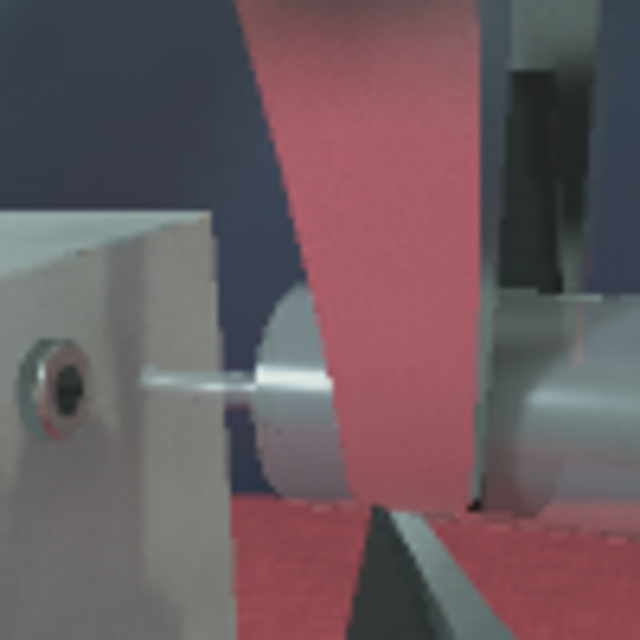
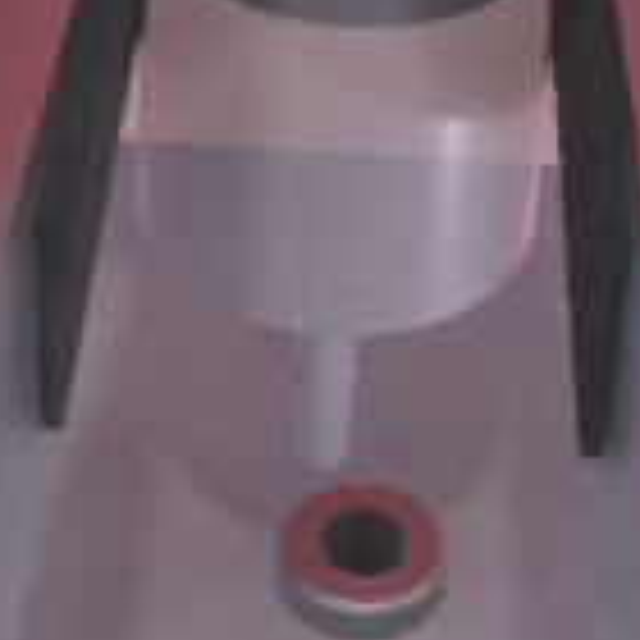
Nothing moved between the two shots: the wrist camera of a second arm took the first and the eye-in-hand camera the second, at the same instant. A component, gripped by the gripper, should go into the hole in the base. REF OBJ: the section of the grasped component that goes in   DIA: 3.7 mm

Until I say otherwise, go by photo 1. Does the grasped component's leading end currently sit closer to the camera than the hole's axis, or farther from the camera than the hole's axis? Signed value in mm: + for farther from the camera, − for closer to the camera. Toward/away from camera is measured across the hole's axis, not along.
3
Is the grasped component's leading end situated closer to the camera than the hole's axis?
No
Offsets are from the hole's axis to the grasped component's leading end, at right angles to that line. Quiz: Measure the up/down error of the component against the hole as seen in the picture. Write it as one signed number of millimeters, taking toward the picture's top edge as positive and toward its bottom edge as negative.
+1 mm
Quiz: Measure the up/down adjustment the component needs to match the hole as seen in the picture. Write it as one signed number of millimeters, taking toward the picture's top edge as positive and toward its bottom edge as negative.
-1 mm
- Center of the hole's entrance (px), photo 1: (68, 390)
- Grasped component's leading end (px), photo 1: (145, 383)
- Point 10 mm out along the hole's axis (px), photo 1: (147, 395)
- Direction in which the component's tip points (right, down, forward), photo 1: [-0.79, -0.10, 0.61]
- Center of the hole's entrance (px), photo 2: (363, 541)
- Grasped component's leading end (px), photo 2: (321, 451)
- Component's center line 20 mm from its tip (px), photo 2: (337, 191)
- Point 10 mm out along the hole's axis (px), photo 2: (372, 423)
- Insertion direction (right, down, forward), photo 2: [-0.07, 0.86, 0.50]
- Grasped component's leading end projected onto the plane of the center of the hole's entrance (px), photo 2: (315, 545)
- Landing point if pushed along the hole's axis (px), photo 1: (83, 378)
